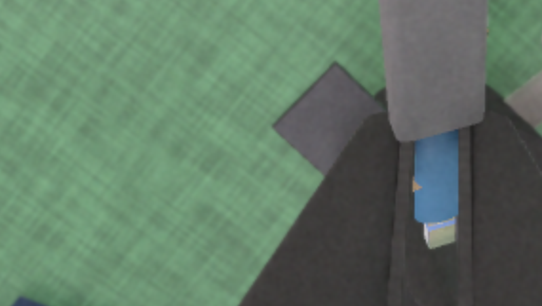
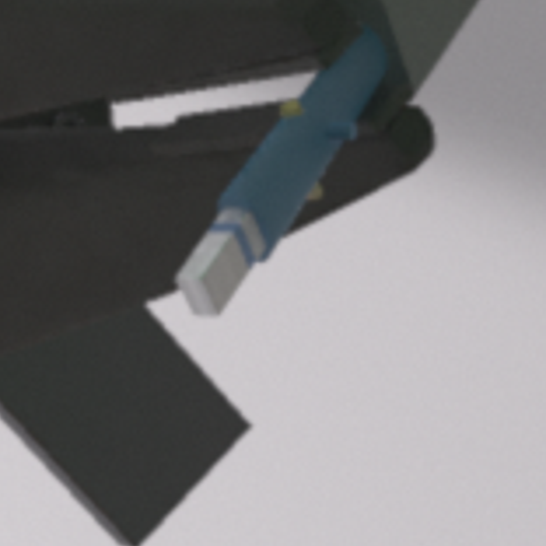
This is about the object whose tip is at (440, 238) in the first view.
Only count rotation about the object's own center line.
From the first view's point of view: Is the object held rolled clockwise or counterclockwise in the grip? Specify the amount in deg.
counterclockwise, 19.1°
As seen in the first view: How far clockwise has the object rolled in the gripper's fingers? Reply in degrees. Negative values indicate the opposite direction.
-19.1
